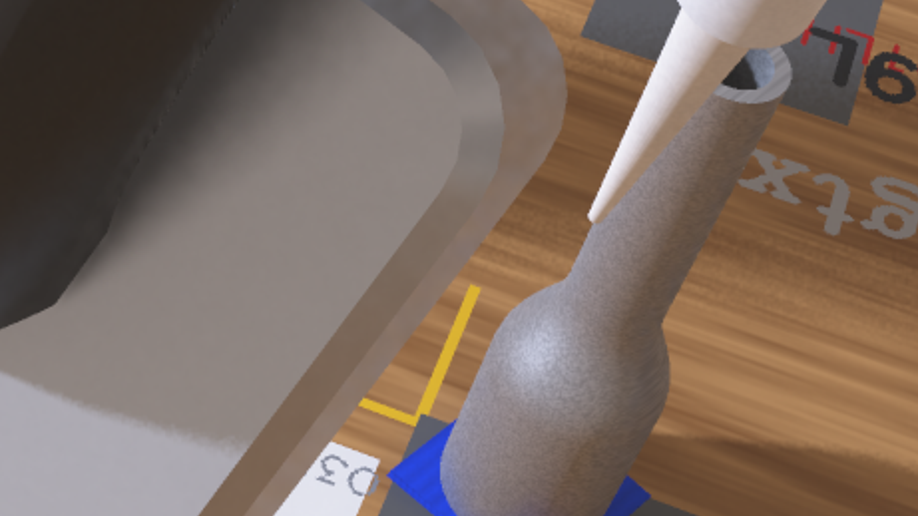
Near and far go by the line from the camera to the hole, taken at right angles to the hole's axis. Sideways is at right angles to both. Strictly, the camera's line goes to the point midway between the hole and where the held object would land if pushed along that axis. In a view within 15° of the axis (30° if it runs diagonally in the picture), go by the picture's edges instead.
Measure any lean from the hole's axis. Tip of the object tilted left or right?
Left

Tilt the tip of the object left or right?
Right

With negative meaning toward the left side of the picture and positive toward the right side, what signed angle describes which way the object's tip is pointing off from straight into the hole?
-4°

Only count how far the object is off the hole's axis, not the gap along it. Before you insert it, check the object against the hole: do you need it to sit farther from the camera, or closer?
Farther

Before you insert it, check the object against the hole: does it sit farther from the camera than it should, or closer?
Closer

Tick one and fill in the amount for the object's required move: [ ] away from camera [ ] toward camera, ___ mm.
Away from camera, 43.8 mm

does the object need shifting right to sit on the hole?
yes

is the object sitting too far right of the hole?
no

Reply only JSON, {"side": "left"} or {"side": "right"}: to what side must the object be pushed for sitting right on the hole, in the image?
{"side": "right"}

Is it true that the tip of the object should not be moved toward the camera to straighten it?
No

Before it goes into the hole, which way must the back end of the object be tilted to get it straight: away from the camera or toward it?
The back end must be tilted 12° away from the camera.
